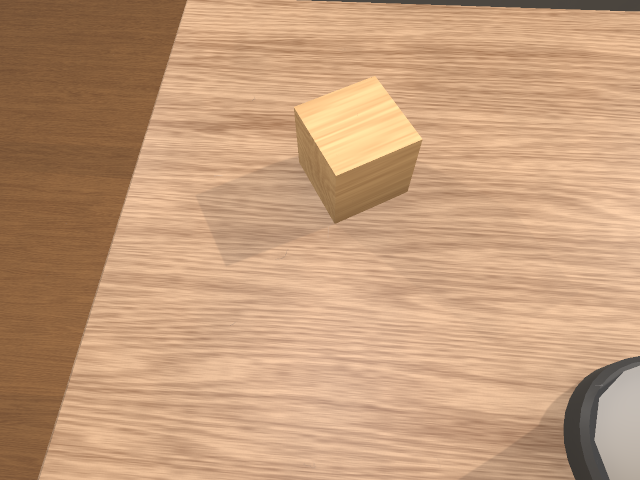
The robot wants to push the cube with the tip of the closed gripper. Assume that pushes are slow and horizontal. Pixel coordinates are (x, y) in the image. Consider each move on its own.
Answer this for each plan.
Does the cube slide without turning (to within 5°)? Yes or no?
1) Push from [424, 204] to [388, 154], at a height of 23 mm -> No
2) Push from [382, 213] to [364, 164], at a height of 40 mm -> Yes
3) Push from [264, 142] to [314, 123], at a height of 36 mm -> No
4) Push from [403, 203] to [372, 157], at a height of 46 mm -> Yes
